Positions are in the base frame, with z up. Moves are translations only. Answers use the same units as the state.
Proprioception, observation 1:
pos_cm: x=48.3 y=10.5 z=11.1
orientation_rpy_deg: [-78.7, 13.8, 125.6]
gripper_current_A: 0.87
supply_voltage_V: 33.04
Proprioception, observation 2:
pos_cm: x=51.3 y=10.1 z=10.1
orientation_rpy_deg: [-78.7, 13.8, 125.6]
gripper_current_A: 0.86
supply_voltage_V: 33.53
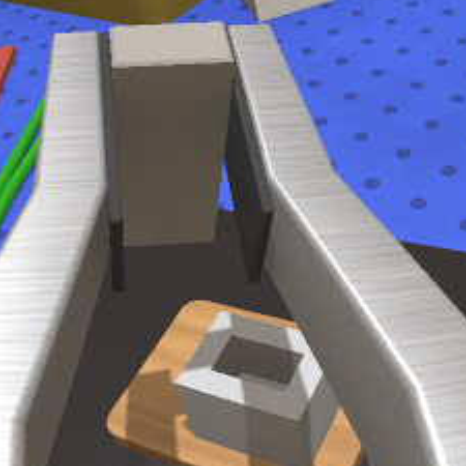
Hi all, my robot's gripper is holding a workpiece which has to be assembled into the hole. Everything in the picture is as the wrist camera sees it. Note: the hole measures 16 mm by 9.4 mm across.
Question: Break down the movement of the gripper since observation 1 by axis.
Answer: x=3.0 y=-0.4 z=-1.0

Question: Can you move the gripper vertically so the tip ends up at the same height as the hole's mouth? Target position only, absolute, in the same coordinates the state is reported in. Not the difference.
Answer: x=51.3 y=10.1 z=5.9
